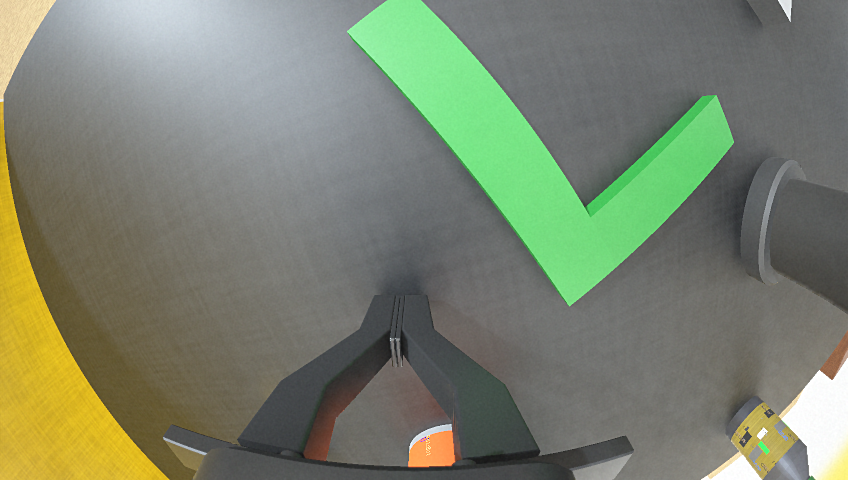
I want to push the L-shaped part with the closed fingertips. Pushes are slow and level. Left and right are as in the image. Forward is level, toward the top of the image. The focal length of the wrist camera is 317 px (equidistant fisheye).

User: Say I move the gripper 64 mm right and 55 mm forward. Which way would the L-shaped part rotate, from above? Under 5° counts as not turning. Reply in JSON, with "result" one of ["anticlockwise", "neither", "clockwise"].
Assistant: {"result": "neither"}

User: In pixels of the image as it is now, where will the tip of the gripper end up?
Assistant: [556, 183]

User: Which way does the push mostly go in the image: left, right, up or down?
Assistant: right
